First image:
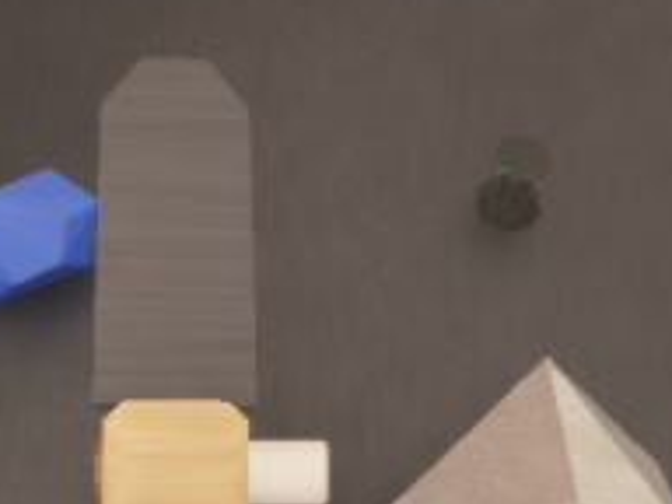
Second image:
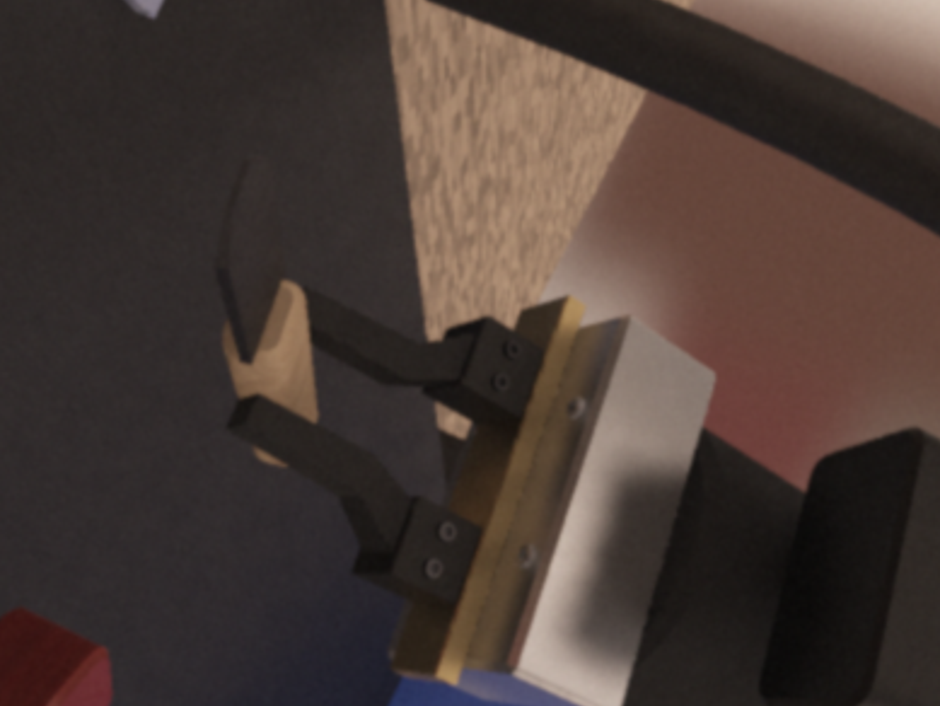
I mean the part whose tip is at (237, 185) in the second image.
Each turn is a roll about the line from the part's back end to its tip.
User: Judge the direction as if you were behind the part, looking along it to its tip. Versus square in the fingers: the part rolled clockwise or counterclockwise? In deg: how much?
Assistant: 5 deg clockwise
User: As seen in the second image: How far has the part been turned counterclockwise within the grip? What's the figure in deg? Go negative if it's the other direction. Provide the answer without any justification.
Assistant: 5
